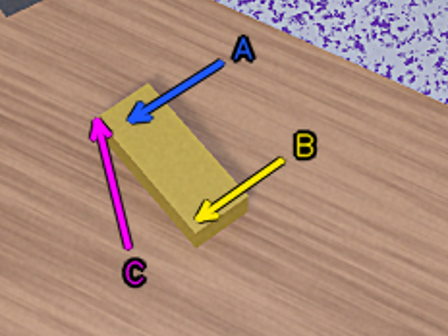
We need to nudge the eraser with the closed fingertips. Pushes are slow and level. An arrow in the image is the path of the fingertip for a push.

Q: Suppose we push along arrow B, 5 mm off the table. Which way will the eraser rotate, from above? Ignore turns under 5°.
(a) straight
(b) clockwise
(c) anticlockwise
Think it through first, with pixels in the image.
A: The push goes from (281, 160) to (199, 218).
In the image, it goes mostly left.
The center of mass is at (171, 164).
The push's line passes below the center of mass.
Pushing left, below the center of mass, turns it clockwise.
Answer: b
